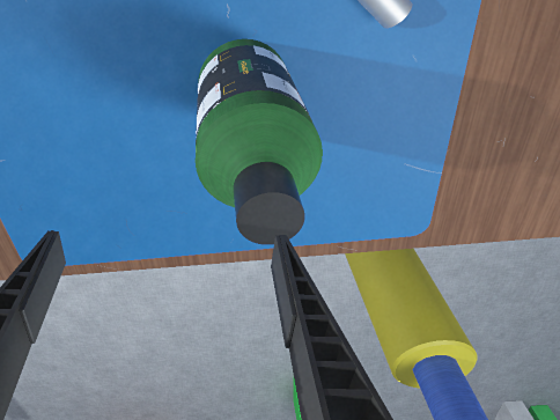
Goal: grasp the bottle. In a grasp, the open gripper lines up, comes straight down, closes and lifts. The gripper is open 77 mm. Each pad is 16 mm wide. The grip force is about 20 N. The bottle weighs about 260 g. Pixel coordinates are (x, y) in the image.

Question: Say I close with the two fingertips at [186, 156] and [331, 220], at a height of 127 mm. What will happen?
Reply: It's held firmly, and lifts cleanly.
